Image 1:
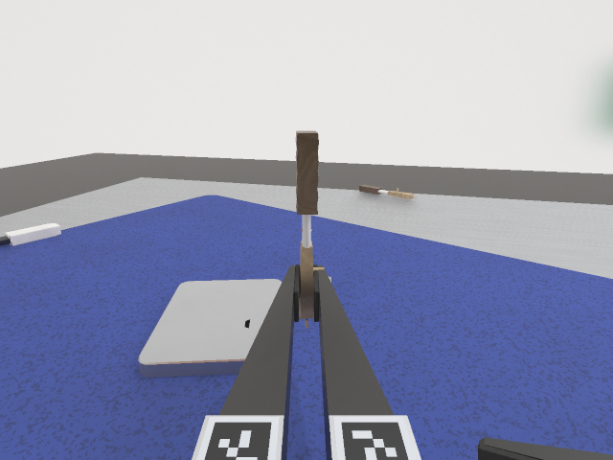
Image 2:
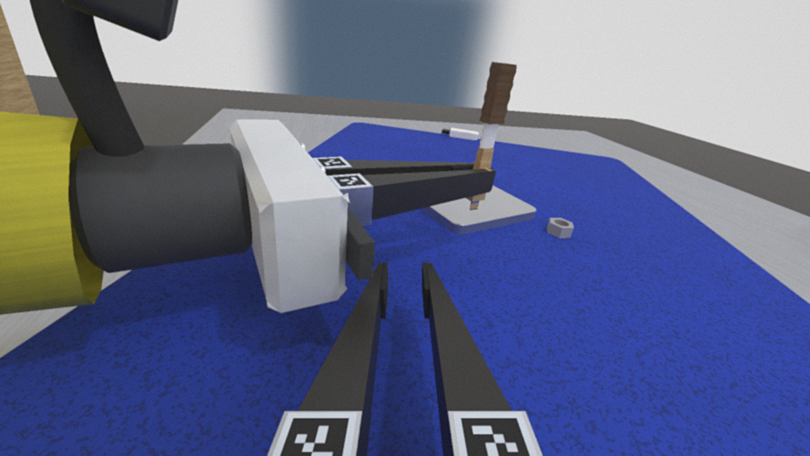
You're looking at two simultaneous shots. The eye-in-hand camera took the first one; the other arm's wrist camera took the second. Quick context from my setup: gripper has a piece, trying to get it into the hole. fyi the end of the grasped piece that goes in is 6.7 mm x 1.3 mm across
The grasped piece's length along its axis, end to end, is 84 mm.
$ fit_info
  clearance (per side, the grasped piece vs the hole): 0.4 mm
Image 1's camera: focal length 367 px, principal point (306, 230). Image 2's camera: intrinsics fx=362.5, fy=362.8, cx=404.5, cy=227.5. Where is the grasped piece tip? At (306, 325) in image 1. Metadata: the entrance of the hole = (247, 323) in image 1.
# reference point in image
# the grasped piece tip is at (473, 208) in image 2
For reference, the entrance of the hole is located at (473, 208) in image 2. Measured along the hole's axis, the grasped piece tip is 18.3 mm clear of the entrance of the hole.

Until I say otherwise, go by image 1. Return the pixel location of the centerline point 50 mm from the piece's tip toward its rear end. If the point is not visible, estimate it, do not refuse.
(306, 218)
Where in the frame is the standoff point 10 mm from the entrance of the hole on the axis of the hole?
(246, 307)
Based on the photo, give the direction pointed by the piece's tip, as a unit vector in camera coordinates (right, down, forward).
[0.00, 0.95, 0.33]
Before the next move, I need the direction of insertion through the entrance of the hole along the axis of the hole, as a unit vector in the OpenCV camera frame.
[0.00, 0.94, 0.33]
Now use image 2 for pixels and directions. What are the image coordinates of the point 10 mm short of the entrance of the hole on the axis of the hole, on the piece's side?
(476, 196)
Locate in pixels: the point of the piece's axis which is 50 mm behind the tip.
(490, 128)
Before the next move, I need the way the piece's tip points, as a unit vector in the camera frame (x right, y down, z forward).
[-0.11, 0.88, 0.46]
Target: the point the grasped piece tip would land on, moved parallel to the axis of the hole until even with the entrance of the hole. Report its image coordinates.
(467, 233)
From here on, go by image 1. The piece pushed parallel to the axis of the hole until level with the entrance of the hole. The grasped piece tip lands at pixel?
(306, 358)
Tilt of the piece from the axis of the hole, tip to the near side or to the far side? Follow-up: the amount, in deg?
0°
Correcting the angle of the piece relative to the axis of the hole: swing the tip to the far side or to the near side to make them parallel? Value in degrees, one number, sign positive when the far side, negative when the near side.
0
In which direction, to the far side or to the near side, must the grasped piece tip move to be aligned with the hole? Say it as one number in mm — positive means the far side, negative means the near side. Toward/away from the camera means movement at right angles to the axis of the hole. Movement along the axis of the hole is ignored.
31.7
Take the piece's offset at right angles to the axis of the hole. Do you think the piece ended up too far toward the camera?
Yes
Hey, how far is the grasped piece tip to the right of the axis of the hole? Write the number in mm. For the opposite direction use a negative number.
28.8
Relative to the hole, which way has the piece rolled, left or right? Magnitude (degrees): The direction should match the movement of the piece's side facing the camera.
Hard to tell from this view: probably between 21° left and 11° right. A closer look or another angle would help.
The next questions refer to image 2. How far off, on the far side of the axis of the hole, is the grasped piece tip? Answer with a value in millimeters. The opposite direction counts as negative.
-42.8
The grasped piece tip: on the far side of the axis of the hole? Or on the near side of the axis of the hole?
Near side
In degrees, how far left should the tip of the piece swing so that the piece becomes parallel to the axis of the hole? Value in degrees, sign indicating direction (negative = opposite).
0
